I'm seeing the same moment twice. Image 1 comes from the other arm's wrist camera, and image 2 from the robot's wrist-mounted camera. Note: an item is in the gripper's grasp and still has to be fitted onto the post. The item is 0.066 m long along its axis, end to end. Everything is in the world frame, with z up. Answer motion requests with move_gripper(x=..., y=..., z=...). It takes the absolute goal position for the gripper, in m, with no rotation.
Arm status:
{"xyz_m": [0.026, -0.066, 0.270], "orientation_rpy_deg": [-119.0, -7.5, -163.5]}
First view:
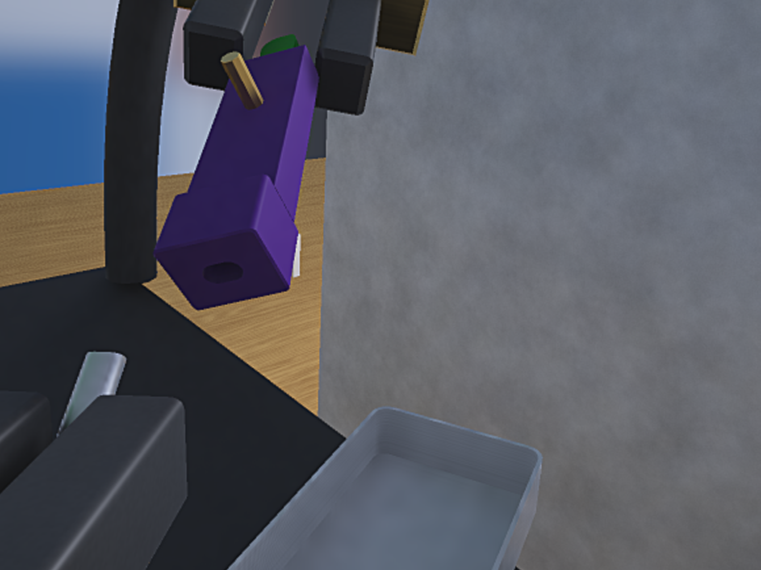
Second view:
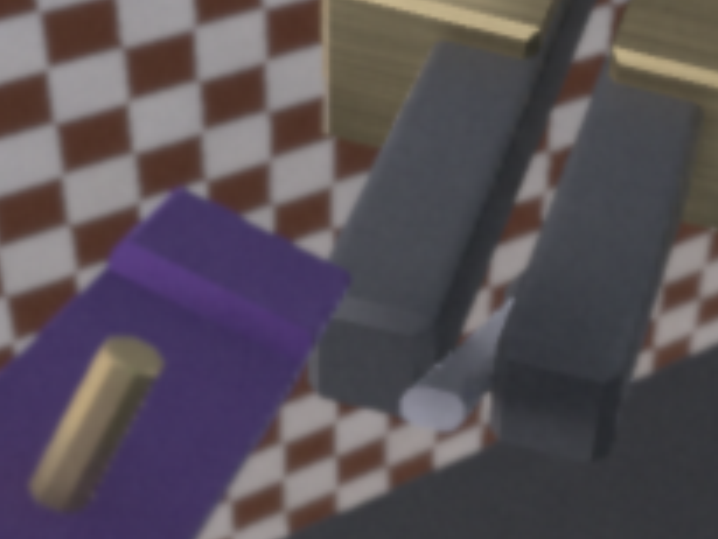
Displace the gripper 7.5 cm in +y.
move_gripper(x=0.026, y=0.009, z=0.270)

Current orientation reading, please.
[-119.0, -7.5, -163.5]
